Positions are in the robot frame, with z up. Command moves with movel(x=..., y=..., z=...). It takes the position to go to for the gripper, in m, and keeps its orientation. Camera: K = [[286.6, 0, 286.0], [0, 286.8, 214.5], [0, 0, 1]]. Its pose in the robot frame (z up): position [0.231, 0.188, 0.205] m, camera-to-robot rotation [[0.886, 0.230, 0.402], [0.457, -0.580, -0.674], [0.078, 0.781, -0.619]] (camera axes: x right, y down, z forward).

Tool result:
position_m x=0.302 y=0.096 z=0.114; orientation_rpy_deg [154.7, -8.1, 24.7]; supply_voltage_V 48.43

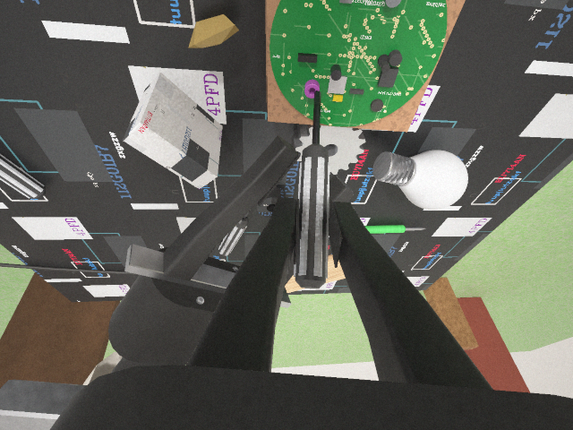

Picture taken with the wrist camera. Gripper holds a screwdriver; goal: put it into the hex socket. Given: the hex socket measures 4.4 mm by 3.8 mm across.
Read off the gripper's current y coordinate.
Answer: 0.096 m

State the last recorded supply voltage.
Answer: 48.43 V
